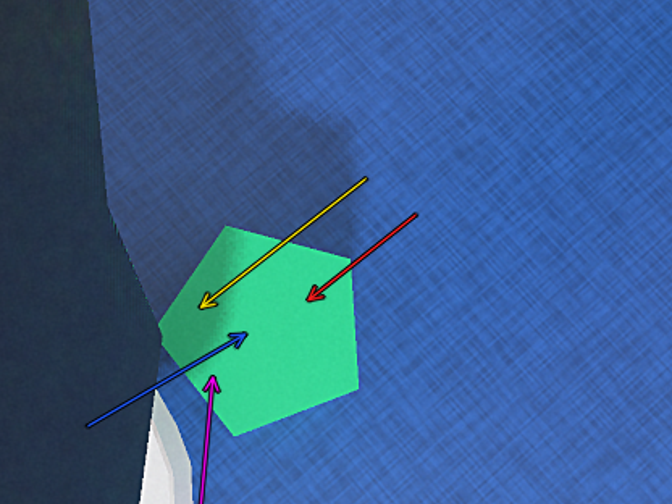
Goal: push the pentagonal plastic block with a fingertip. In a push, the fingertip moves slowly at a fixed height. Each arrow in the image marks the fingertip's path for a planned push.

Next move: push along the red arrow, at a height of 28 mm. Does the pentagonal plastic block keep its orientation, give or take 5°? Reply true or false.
true
